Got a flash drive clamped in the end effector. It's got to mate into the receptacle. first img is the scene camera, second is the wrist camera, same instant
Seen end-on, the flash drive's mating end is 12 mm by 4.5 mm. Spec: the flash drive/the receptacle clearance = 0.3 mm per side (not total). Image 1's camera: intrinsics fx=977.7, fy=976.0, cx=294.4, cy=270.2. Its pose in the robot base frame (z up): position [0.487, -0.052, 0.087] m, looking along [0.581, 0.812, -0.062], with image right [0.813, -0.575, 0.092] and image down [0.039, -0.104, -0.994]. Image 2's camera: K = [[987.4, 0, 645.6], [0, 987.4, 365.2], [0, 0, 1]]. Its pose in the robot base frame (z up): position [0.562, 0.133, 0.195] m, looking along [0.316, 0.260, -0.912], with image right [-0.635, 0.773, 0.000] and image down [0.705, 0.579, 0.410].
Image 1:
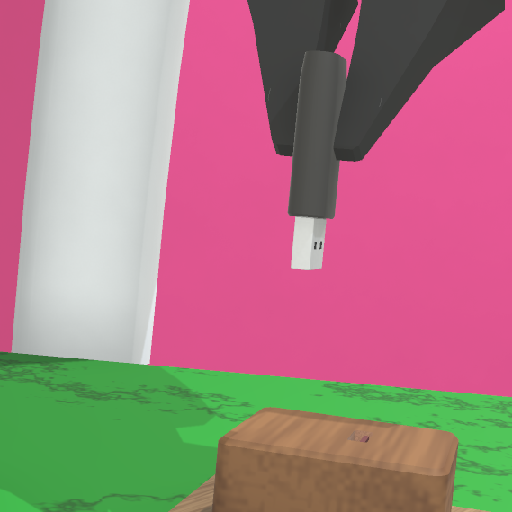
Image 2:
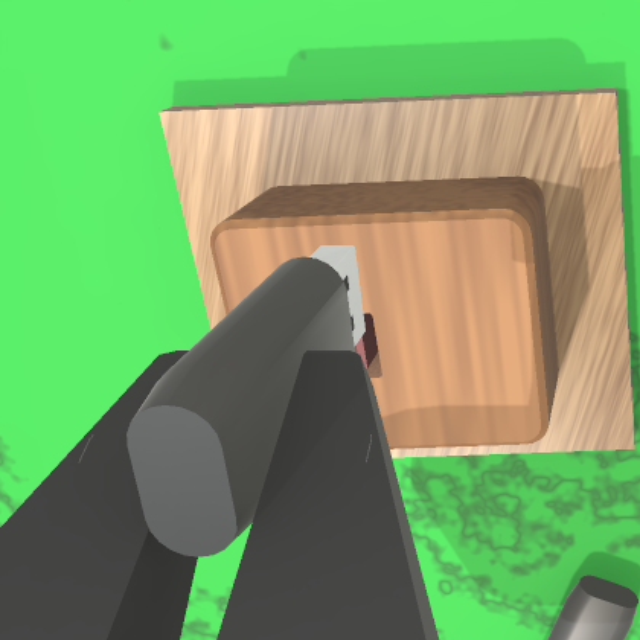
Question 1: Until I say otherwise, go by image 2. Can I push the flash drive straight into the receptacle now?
No. Turn the flash drive 2° counterclockwise, as seen from its back end. Move the flash drive 11.8 mm left and 26.4 mm toward the bottom of the picture. Then push it straight in.

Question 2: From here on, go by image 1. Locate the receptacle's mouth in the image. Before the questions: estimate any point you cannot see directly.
[360, 436]

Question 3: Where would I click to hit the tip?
[306, 268]

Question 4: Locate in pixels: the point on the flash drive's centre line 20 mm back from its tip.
[314, 182]

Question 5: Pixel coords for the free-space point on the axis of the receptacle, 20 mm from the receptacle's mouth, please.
[368, 359]

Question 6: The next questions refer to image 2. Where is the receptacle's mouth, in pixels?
[363, 346]

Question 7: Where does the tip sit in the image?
[343, 289]

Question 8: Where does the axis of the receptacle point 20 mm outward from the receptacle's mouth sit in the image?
[331, 394]

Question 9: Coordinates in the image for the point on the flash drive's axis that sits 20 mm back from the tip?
[293, 349]

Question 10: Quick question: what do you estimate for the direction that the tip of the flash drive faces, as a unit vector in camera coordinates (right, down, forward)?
[0.00, -0.41, 0.91]

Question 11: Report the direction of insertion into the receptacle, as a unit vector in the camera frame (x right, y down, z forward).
[0.00, -0.41, 0.91]

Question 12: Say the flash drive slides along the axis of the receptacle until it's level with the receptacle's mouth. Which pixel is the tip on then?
[414, 203]

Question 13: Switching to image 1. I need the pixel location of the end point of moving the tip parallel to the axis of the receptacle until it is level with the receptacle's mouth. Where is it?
[289, 451]
